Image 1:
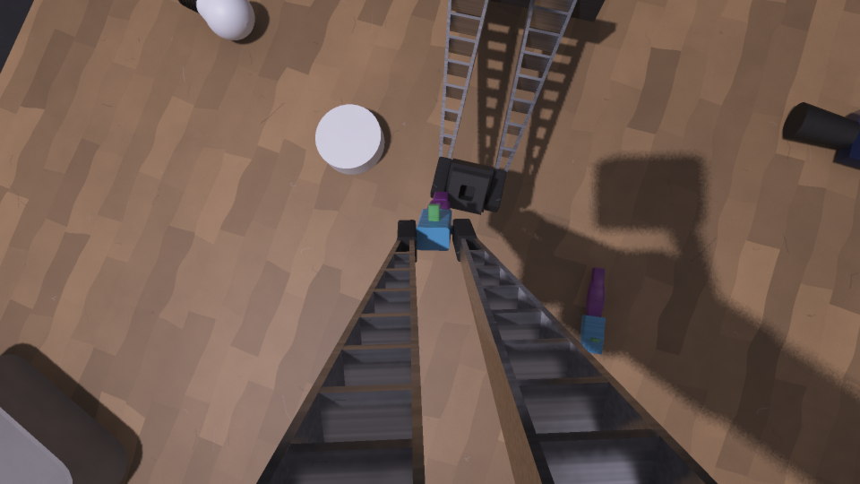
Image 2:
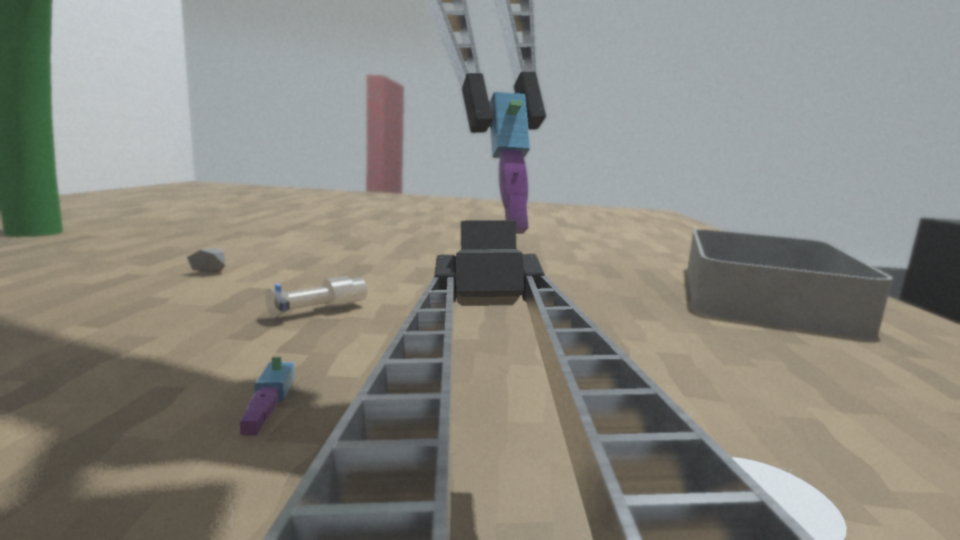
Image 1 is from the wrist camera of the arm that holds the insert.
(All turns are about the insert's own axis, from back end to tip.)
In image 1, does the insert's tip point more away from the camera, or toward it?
away
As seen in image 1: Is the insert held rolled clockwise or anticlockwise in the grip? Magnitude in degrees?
0°
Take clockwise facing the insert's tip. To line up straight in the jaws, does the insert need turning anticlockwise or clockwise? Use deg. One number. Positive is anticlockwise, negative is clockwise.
0
